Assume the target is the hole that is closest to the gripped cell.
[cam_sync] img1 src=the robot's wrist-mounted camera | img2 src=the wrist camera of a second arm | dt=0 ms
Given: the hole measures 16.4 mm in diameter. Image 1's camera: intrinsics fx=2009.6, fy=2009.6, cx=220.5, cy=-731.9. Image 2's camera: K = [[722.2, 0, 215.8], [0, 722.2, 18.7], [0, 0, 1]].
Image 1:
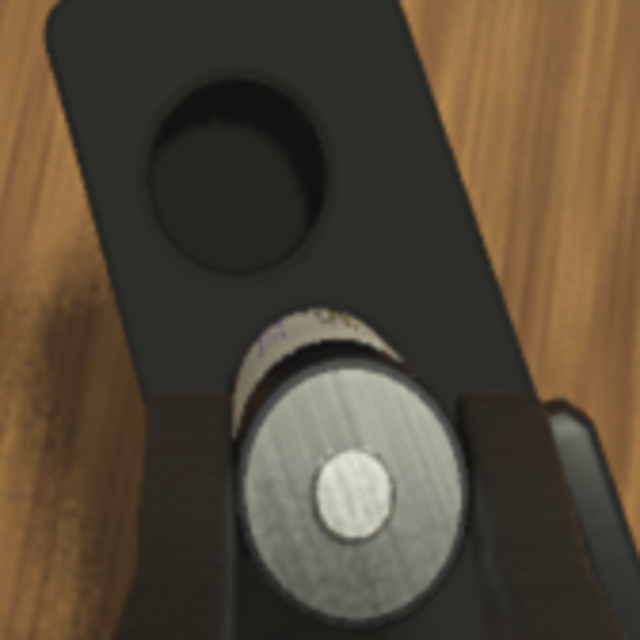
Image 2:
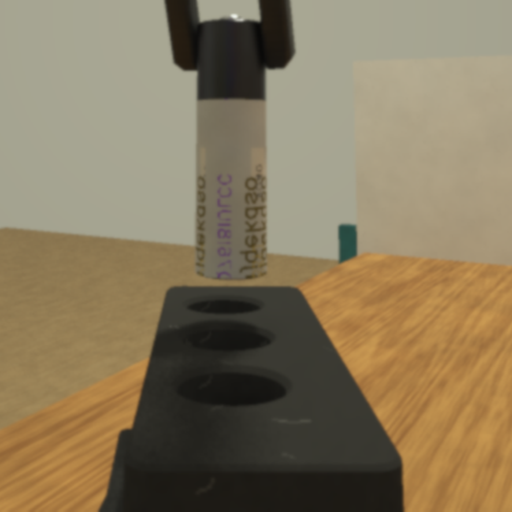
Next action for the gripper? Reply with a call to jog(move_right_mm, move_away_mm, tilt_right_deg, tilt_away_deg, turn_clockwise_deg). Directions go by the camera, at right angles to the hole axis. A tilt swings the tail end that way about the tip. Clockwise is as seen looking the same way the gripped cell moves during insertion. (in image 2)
jog(-0.8, -7.0, 0, 0, 0)
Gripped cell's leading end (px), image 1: (320, 407)
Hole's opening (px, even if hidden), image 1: (332, 488)
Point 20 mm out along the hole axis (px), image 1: (344, 524)
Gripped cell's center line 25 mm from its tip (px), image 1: (334, 442)
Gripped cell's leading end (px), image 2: (230, 273)
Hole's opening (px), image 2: (226, 336)
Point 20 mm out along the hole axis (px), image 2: (227, 225)
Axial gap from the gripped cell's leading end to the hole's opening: 9.9 mm
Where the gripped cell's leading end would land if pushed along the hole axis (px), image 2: (230, 326)
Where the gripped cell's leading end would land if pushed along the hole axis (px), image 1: (316, 396)

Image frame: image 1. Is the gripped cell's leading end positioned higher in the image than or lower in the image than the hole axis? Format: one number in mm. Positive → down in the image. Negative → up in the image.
-6.9

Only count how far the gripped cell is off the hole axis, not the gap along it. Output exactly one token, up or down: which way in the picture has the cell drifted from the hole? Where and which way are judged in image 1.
up

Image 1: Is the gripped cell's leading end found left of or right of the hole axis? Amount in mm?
1.3 mm left

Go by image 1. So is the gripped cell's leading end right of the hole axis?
No
